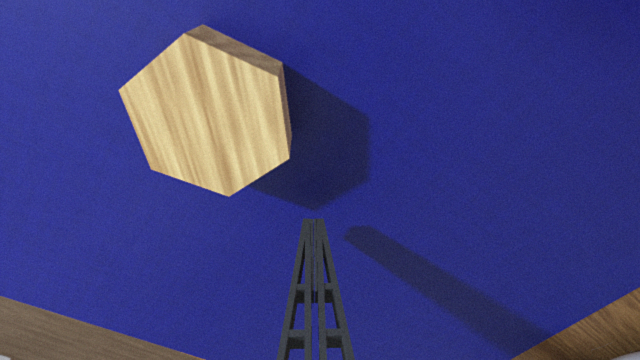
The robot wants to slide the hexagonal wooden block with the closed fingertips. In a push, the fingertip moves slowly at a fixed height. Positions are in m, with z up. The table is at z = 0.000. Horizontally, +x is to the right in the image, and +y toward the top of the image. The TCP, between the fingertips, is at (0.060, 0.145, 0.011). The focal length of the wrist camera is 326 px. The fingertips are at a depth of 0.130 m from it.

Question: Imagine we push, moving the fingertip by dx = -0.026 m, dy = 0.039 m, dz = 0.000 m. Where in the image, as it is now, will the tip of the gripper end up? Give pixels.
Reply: (234, 138)

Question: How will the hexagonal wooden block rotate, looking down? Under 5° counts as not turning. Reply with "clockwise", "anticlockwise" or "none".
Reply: none
